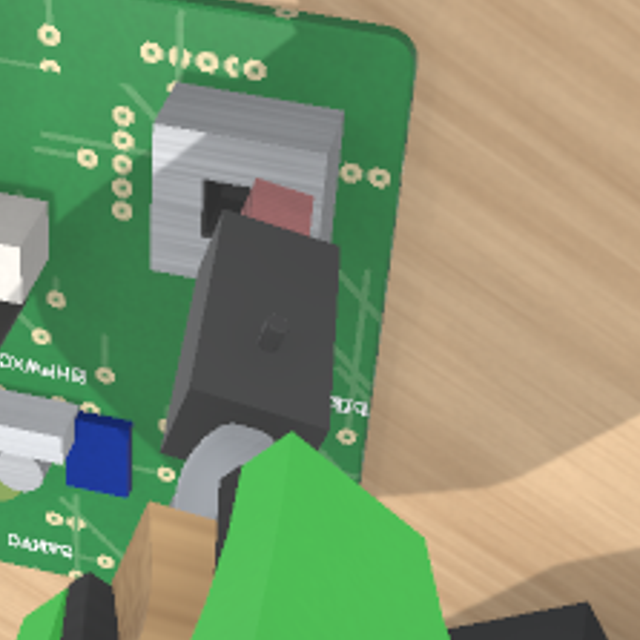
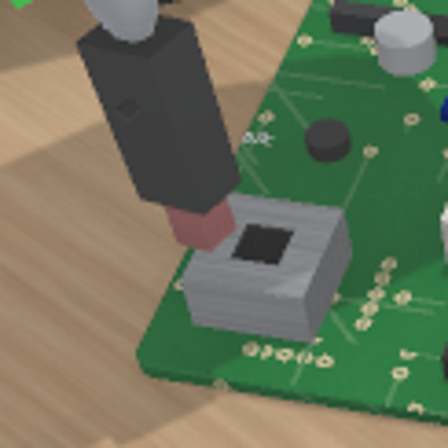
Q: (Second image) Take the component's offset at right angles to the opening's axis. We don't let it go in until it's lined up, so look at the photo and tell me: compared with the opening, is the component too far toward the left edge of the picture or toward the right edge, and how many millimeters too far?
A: Toward the left edge, 5.8 mm
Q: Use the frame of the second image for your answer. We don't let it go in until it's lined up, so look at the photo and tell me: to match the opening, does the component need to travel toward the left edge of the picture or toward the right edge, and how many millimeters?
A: Toward the right edge, 5.8 mm
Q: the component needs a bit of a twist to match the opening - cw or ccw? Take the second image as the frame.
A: ccw
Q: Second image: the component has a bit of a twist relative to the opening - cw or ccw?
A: cw
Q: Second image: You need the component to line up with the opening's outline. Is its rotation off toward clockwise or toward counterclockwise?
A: It's off toward clockwise.
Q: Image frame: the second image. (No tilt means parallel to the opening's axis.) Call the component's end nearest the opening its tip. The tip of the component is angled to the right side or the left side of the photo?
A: It is angled to the right side.
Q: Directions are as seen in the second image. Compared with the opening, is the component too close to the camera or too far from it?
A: Too close
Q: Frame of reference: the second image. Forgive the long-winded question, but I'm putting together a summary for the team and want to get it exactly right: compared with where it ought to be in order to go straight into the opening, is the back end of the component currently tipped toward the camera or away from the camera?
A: Away
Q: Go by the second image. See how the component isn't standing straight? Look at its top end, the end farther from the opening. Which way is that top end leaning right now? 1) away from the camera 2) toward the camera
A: 1
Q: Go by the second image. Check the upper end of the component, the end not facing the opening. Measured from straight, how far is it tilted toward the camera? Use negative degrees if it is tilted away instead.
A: -10°
